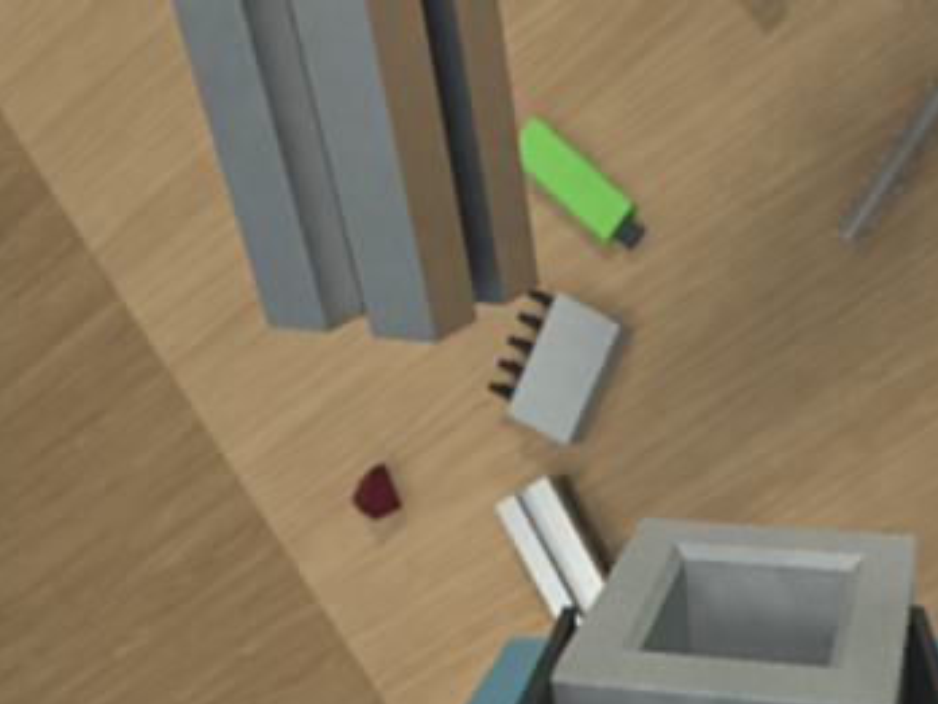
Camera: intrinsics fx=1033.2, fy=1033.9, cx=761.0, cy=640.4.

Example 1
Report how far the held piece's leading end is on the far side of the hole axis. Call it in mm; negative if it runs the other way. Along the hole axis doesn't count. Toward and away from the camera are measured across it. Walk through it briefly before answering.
Tip at [410, 305], hole at [749, 599]
Gap along the axis ≈ 30.2 mm
Pushed straight in, it lands at [463, 553]
Its miss has a component of 79.3 px to the far side
Scale that way ≈ 4.29 px/mm
Offset = 79.3 / 4.29 = 18.5 mm
=> 18.5
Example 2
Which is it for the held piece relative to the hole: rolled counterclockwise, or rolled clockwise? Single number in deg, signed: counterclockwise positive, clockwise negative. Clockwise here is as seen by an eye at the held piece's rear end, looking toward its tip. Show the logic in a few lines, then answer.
Across its tip, its midline runs from [332, 298] to [491, 312]
Matched to the hole, that would run from [324, 302] to [498, 308]
So it's rolled about 9° clockwise
=> -9
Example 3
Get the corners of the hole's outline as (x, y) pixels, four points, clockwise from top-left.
[683, 548], [851, 560], [828, 659], [636, 642]
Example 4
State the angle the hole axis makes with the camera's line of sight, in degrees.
58 deg
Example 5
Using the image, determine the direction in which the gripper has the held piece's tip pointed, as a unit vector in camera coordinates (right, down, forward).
[0.03, 0.82, 0.57]
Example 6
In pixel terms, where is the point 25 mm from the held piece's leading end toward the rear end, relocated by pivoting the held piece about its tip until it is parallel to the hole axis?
[351, 33]
